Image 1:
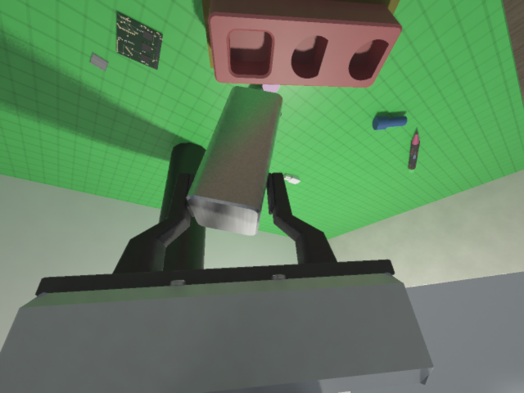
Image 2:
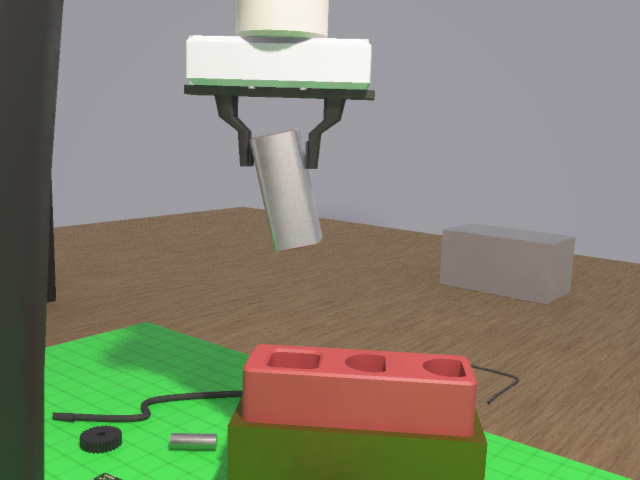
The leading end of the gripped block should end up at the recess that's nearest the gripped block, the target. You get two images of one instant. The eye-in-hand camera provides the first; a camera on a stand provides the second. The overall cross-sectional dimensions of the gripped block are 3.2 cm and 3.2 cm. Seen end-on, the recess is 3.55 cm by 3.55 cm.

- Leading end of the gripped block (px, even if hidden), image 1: (256, 111)
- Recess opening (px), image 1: (250, 55)
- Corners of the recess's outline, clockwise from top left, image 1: (228, 30), (273, 33), (268, 76), (230, 75)
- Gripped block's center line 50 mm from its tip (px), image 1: (238, 171)
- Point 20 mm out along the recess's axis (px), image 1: (251, 69)
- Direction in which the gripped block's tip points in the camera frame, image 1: [0.17, -0.84, 0.51]
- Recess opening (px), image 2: (294, 358)
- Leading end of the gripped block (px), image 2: (299, 245)
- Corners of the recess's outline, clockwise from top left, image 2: (273, 348), (321, 351), (317, 368), (265, 365)
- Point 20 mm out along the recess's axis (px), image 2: (294, 331)
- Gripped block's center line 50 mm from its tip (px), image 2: (283, 174)
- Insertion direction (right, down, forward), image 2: [-0.03, 0.98, 0.18]
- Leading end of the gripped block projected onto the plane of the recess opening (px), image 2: (296, 354)
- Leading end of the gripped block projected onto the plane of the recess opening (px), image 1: (251, 46)
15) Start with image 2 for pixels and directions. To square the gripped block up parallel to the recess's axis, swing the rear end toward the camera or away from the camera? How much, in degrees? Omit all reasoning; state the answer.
Toward, 2°
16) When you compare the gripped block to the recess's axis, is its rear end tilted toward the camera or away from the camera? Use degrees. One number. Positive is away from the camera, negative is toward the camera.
2
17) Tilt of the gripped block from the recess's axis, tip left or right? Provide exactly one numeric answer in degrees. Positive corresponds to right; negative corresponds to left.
14
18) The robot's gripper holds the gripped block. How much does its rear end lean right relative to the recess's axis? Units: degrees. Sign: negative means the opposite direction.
-14
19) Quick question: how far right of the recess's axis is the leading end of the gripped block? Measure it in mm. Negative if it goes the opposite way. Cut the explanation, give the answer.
1.2
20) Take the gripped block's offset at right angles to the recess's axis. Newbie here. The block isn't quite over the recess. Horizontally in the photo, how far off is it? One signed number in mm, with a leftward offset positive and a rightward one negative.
-1.2 mm
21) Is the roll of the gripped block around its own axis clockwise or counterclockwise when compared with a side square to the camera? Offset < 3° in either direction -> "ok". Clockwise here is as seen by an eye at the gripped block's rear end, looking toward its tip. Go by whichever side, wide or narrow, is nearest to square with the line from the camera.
Clockwise
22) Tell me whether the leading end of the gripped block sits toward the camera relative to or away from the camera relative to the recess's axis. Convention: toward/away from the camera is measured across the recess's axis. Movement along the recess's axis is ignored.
Away
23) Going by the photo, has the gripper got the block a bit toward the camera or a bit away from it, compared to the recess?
A bit away from the camera, 7.4 mm.
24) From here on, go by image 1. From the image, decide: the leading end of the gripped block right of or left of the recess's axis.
Right
